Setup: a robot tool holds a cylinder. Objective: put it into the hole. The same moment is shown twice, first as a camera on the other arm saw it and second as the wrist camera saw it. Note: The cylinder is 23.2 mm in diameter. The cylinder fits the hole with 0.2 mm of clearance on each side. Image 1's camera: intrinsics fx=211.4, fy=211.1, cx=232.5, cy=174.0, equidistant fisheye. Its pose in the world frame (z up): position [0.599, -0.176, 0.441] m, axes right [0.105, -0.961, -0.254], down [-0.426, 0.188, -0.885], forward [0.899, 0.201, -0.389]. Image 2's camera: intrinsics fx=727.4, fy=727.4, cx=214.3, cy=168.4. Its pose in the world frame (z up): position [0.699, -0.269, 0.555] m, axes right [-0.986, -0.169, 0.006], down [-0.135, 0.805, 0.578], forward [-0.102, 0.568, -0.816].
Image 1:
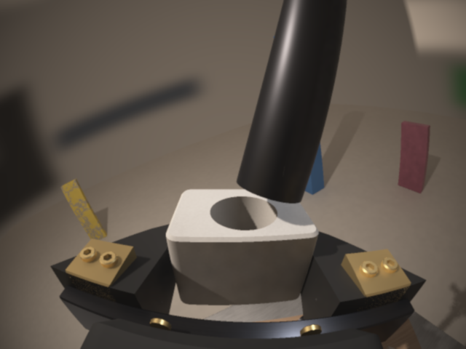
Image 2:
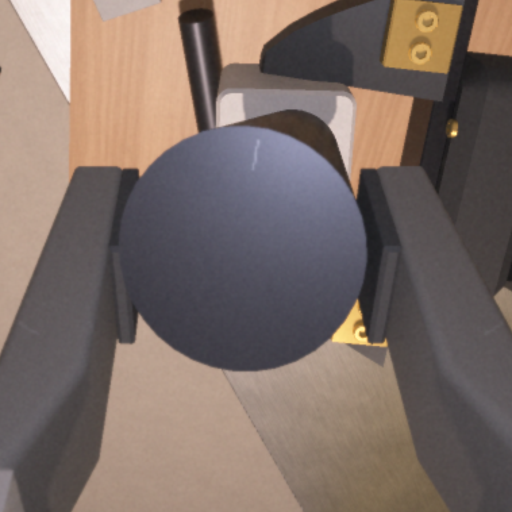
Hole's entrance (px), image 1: (243, 211)
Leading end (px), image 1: (269, 189)
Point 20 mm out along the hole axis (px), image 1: (245, 155)
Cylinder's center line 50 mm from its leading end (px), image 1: (306, 49)
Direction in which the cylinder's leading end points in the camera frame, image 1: [-0.25, 0.94, 0.22]
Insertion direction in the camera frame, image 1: [-0.01, 0.94, 0.34]
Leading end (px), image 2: (291, 156)
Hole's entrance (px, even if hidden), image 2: (289, 177)
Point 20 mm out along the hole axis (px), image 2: (294, 206)
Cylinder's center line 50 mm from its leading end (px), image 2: (280, 177)
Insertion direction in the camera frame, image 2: [0.04, -0.34, 0.94]
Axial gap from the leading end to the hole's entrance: 8.0 mm
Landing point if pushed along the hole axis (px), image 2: (290, 146)
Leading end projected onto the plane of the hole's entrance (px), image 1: (267, 209)

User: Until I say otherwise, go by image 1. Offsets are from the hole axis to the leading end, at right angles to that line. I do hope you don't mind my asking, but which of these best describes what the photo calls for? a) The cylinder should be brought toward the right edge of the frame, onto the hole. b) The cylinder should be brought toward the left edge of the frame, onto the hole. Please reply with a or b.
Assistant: b

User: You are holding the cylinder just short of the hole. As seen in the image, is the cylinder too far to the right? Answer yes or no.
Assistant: Yes

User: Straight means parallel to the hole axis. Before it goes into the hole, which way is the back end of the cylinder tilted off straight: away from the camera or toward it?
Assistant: The back end is tilted 9° away from the camera.

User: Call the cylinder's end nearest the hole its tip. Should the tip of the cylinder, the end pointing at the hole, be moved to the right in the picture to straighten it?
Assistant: Yes

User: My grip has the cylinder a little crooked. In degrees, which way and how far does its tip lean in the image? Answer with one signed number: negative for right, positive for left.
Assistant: 13°

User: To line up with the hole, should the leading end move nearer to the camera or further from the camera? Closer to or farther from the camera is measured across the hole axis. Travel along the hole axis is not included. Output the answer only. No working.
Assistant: Nearer
